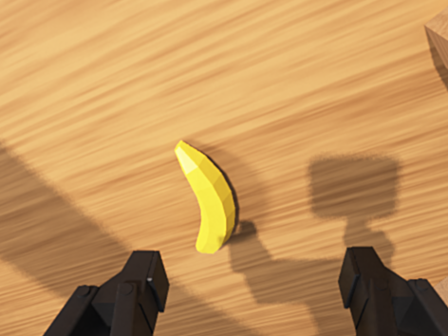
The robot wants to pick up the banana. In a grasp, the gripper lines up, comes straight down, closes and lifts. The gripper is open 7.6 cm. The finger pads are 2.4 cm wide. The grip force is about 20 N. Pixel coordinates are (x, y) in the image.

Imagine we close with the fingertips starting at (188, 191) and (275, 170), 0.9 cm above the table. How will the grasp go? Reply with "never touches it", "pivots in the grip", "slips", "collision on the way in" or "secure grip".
secure grip
